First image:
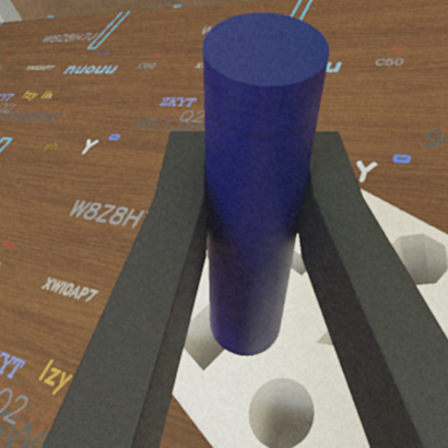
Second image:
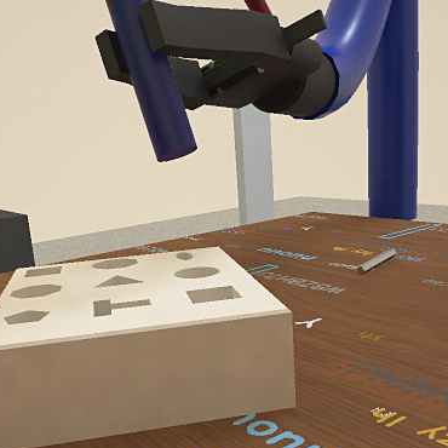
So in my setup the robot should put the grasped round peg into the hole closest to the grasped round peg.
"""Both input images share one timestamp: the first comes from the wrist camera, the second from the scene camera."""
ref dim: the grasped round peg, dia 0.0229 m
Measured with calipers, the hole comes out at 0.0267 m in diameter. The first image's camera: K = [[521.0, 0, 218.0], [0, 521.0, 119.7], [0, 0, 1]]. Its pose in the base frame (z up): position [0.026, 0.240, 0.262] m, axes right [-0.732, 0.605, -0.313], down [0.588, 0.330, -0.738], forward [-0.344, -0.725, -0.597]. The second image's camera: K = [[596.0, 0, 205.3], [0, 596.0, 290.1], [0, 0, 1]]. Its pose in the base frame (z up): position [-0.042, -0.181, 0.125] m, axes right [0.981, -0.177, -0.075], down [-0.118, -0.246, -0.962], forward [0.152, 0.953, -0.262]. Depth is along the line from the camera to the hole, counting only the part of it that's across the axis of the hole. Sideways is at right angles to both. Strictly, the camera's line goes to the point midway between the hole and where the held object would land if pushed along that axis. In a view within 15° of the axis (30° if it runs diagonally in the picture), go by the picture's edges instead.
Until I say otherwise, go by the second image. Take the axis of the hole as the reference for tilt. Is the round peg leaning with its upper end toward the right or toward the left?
Its upper end is leaning toward the left.
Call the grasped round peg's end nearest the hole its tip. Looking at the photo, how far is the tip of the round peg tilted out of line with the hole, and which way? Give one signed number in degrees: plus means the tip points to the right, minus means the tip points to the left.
13°
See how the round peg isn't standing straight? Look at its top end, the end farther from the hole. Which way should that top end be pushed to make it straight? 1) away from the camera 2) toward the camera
2
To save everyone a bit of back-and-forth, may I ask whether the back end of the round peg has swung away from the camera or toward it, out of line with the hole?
Away
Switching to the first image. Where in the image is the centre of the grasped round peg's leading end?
(245, 320)
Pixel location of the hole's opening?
(280, 412)
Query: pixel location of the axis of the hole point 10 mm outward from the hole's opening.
(274, 401)
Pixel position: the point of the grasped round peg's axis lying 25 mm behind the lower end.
(248, 279)
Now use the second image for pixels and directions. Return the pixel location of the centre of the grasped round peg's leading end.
(177, 154)
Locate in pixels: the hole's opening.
(196, 272)
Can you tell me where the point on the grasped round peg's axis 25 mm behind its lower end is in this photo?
(163, 109)
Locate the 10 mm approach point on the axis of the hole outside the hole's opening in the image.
(195, 255)
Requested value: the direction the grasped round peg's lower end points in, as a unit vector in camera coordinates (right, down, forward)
[0.31, 0.95, 0.04]
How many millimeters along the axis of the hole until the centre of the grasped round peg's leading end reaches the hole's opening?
65.9 mm
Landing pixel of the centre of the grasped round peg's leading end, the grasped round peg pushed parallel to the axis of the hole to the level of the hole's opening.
(187, 272)
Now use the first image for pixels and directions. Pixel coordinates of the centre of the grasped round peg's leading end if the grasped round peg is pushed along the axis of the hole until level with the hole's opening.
(292, 405)
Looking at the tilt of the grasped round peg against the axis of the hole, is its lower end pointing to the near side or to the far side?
Far side
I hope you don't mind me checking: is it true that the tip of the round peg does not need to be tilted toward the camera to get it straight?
No
